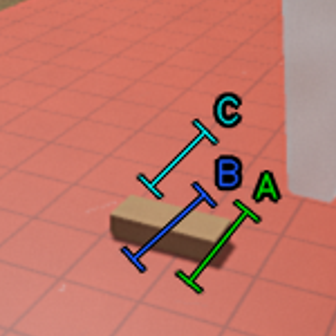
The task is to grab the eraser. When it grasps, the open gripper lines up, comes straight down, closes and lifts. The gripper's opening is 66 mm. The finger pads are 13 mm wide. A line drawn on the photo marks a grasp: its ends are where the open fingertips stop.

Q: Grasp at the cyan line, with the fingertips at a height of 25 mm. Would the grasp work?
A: No
